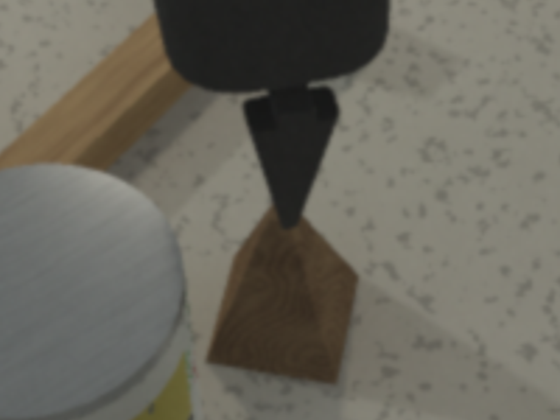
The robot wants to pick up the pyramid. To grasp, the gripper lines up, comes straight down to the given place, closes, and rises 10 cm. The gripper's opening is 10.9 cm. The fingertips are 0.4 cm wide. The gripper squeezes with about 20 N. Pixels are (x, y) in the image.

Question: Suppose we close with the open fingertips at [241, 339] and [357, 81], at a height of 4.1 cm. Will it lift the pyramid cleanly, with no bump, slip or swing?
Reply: Yes
